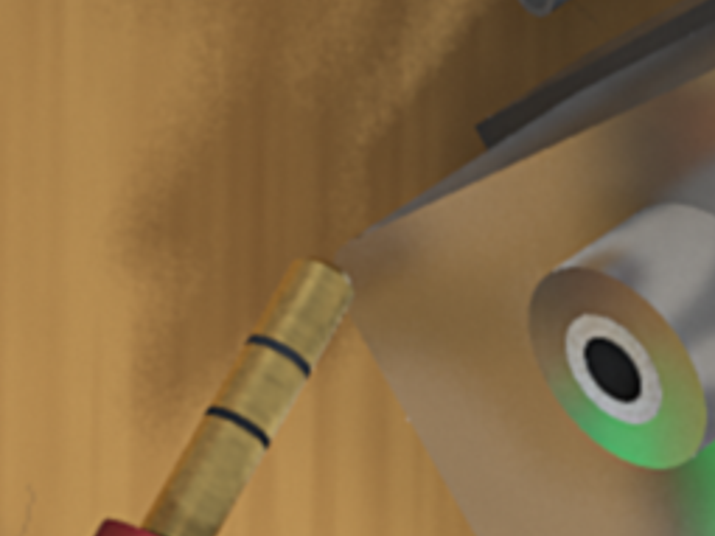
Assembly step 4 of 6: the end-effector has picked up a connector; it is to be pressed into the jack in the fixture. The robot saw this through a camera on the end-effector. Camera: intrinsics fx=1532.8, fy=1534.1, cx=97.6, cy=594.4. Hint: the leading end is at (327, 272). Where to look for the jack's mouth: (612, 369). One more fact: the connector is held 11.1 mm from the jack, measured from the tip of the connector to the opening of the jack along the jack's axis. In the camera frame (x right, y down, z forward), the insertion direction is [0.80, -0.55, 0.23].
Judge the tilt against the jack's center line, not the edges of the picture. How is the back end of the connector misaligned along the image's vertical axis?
Tilted down
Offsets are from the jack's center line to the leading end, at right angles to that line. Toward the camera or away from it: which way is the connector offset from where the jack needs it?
Away
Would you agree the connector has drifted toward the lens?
No
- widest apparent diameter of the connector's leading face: 49 px
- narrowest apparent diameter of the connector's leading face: 20 px
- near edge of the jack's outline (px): (633, 359)
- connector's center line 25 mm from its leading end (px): (192, 507)
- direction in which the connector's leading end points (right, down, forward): [0.50, -0.86, 0.15]
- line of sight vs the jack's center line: 57°
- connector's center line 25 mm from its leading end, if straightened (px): (104, 417)
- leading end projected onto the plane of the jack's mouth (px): (420, 211)
